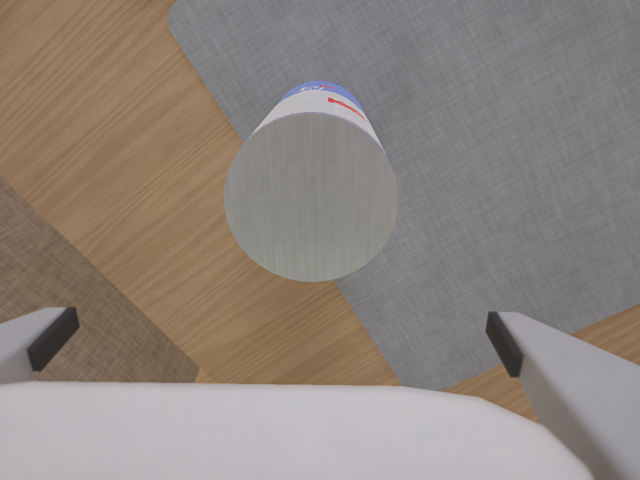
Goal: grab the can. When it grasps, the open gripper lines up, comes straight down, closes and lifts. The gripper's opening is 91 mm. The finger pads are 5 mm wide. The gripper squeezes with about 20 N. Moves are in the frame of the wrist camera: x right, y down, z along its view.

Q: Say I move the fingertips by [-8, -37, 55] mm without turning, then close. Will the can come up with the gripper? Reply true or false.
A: true

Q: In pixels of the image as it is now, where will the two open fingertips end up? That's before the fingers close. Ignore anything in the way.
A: [136, 180] and [404, 182]

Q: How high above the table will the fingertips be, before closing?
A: 115 mm
